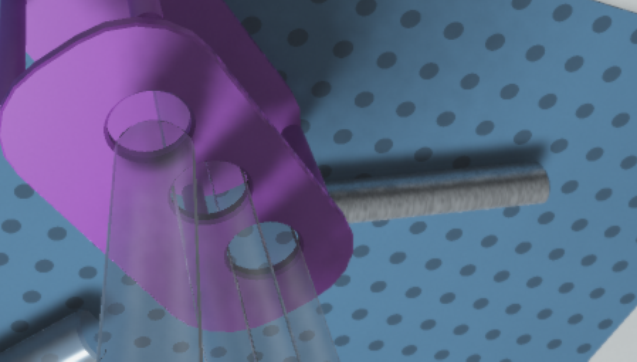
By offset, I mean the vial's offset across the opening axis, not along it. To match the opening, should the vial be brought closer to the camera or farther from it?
Closer

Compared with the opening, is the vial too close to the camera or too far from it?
Too far

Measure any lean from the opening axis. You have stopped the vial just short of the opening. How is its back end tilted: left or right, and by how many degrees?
Left, 7°

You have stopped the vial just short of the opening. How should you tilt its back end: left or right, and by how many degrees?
Right, 7°

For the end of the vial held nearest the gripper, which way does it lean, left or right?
left
